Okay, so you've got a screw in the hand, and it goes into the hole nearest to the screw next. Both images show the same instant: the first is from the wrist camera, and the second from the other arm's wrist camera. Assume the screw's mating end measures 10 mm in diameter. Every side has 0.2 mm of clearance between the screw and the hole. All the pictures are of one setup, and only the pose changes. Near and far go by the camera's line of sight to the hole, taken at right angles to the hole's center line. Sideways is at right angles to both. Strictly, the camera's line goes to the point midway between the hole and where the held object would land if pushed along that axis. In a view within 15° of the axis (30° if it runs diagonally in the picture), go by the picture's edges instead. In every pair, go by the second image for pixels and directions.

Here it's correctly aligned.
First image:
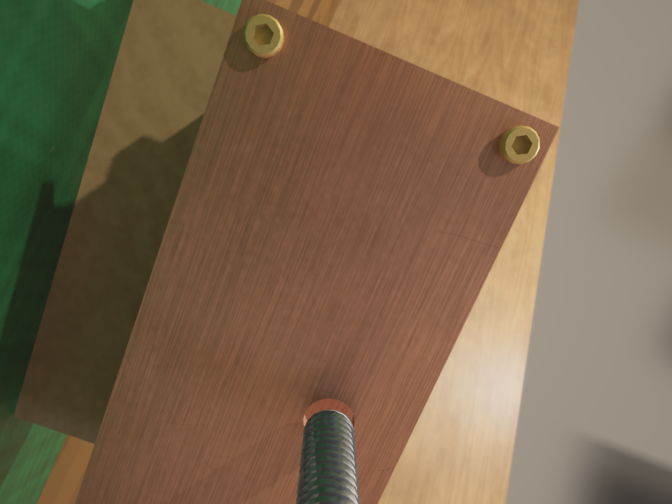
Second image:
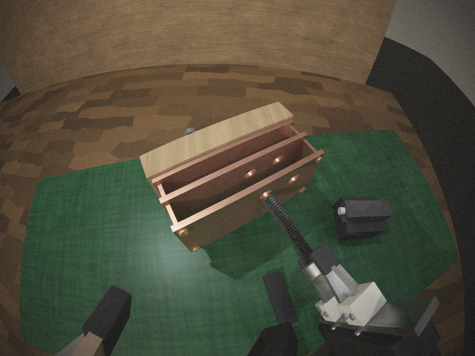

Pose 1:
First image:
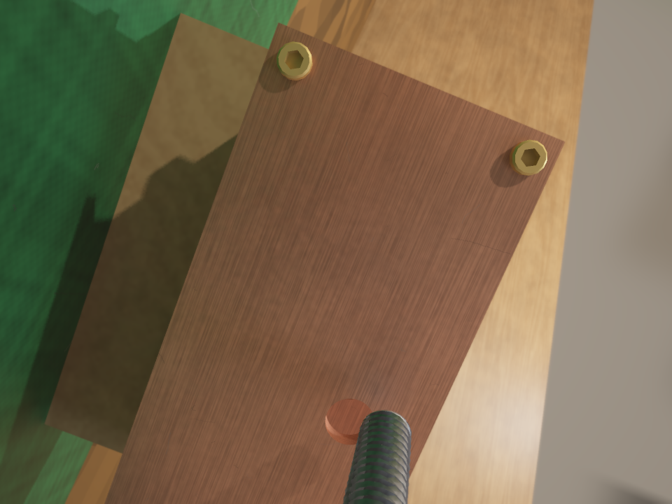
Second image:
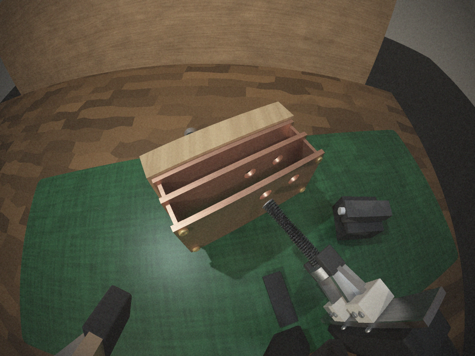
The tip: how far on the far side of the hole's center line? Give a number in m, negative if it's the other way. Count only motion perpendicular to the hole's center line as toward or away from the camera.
-0.0069
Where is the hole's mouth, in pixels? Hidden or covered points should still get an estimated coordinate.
[265, 194]

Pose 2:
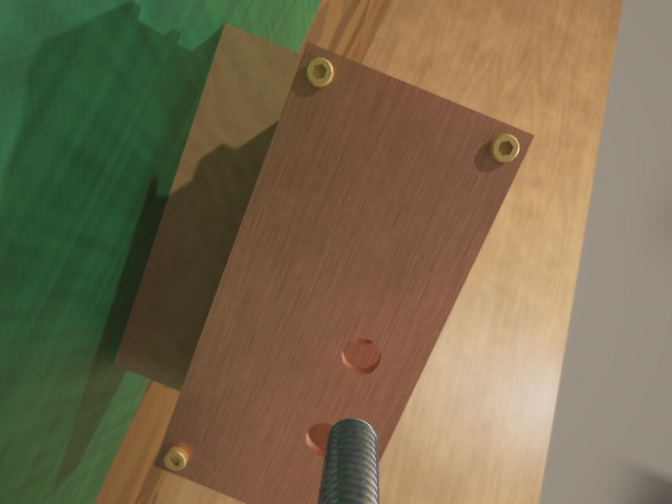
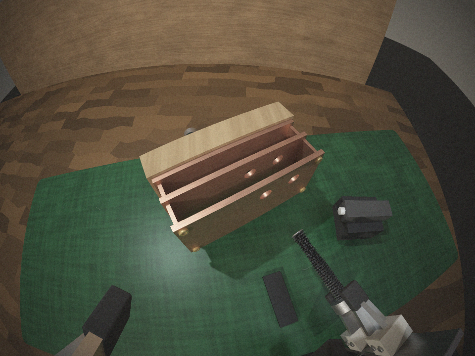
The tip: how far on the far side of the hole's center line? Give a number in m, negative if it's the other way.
0.0008
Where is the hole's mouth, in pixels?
[265, 194]

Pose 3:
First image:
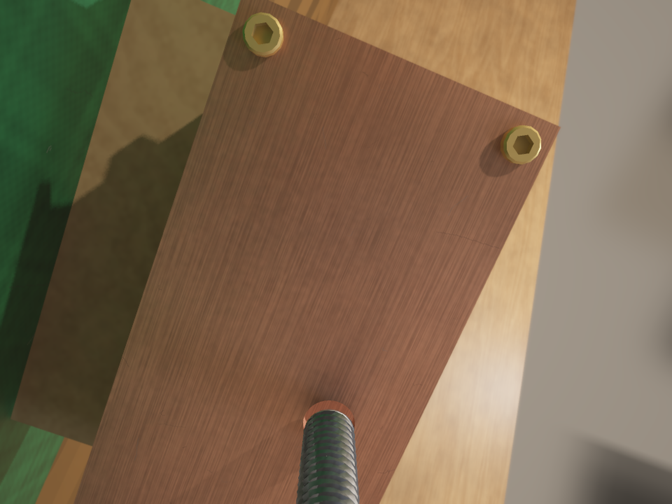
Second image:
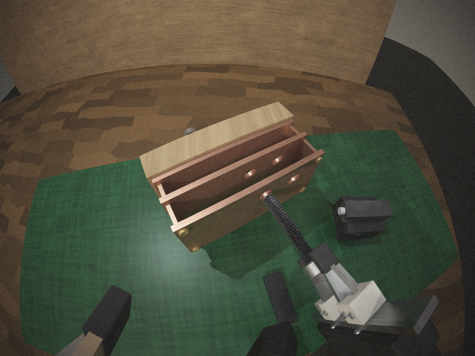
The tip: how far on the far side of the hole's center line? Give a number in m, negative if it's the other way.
0.0000
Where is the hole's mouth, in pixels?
[265, 194]

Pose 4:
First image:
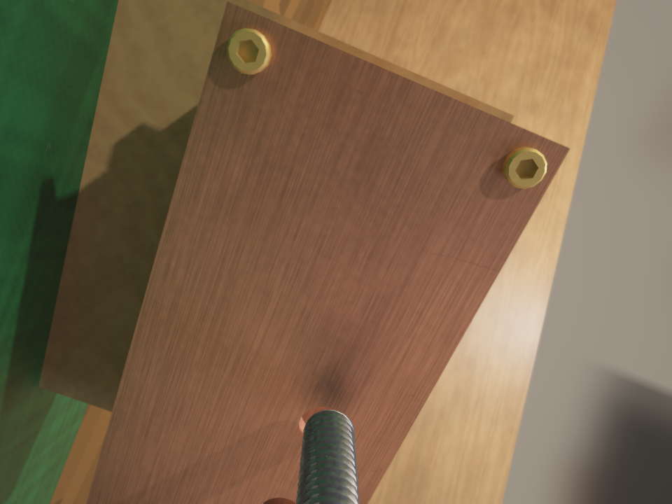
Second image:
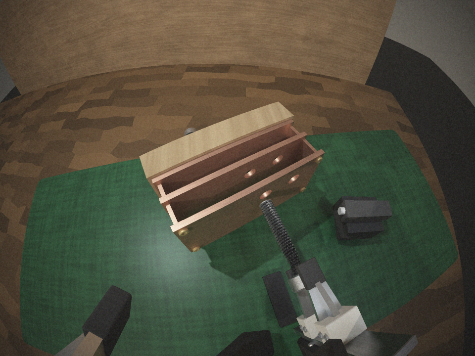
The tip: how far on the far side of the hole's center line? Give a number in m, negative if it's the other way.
-0.0014
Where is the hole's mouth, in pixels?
[265, 194]
